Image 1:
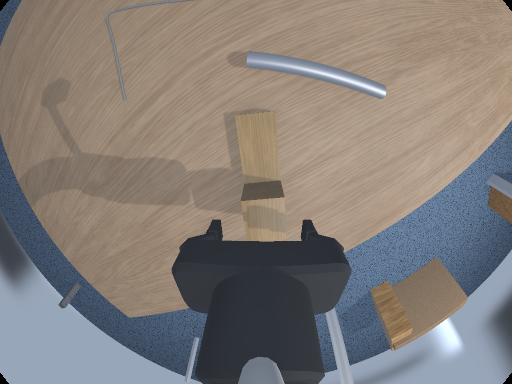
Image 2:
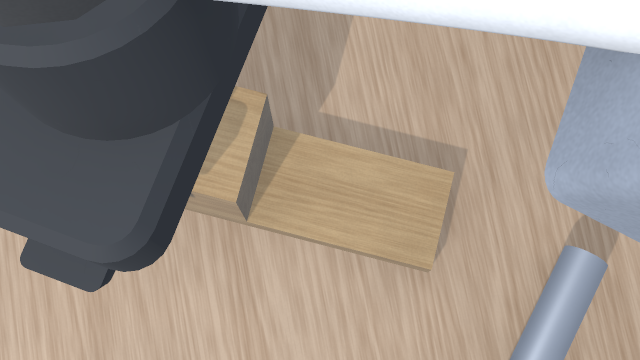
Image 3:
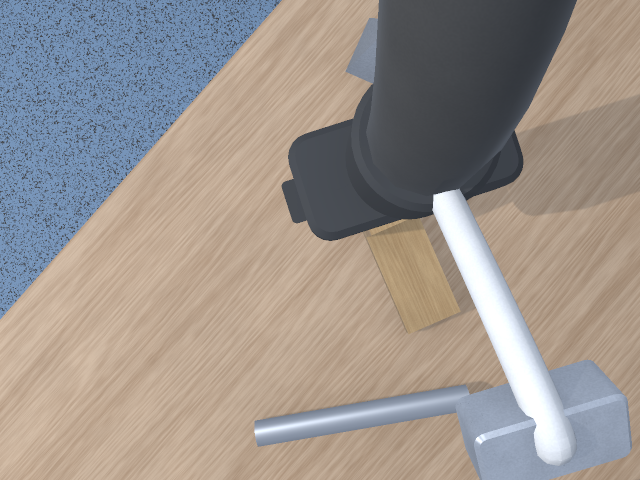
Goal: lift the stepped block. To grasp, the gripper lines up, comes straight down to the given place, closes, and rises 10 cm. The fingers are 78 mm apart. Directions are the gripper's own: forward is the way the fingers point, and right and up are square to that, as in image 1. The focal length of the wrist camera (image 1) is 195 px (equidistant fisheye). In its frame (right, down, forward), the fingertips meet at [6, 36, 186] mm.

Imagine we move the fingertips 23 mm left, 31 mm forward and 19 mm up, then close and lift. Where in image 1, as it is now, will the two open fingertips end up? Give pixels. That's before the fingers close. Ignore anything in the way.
[204, 197] and [276, 197]

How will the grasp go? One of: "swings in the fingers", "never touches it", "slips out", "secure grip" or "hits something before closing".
hits something before closing

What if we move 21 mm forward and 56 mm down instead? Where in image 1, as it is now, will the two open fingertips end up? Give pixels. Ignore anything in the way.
[229, 255] and [293, 255]

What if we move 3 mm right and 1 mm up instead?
[225, 227] and [304, 227]

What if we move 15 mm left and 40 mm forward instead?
[215, 208] and [283, 209]

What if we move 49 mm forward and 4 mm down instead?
[229, 208] and [294, 208]
